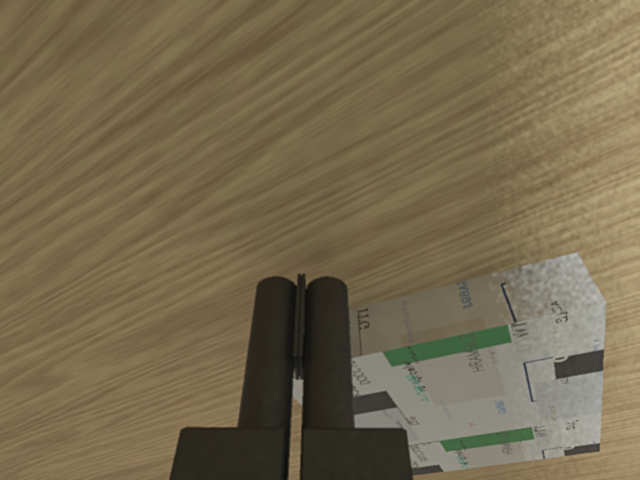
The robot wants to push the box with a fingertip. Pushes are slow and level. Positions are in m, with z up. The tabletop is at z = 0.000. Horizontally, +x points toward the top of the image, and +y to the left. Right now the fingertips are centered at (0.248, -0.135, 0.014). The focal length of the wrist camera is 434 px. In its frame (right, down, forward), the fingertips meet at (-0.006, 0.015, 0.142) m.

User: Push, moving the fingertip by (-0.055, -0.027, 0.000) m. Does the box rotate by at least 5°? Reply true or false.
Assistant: true

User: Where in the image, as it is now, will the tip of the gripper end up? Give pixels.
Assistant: (369, 370)

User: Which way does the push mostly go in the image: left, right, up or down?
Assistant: down

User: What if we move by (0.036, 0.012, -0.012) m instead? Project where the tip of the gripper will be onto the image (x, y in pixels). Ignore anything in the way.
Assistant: (257, 175)

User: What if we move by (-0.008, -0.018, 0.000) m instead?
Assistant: (357, 302)

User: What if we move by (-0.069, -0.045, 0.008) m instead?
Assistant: (411, 403)

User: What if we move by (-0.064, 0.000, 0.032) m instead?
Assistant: (304, 459)

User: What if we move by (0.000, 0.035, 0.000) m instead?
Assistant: (195, 286)
